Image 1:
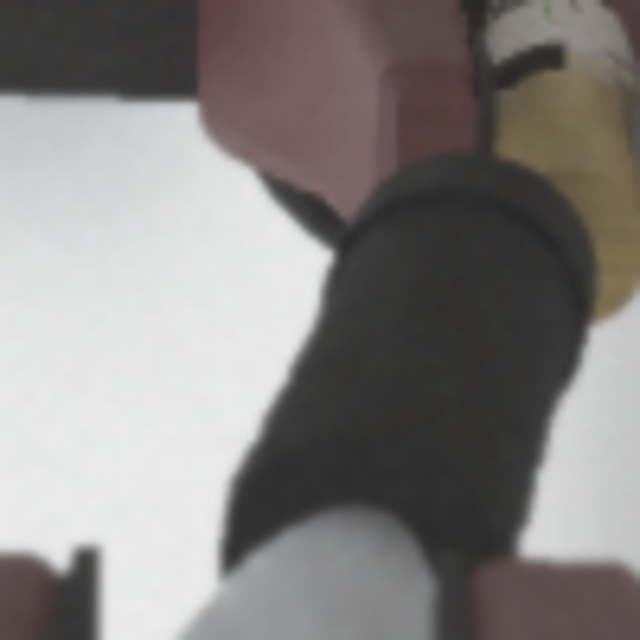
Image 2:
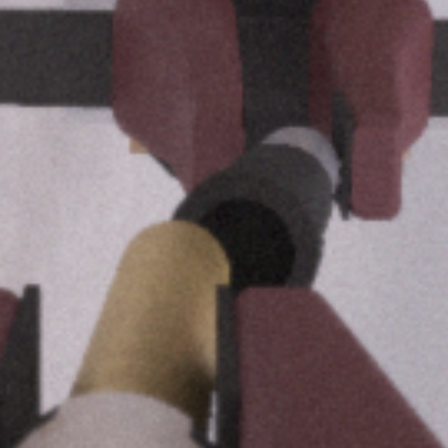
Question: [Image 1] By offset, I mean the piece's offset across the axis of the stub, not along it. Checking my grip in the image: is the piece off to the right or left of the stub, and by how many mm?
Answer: Left, 6 mm

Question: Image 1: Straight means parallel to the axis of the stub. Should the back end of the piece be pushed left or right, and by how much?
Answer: Right, 5°

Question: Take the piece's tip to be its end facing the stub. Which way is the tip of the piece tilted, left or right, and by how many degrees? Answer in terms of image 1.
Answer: Right, 5 degrees

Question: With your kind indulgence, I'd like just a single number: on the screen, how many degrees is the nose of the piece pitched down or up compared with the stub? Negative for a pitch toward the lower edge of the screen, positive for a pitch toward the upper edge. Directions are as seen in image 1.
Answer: +5°

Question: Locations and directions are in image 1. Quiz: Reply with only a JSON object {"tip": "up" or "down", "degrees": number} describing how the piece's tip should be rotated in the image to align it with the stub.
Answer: {"tip": "down", "degrees": 5}
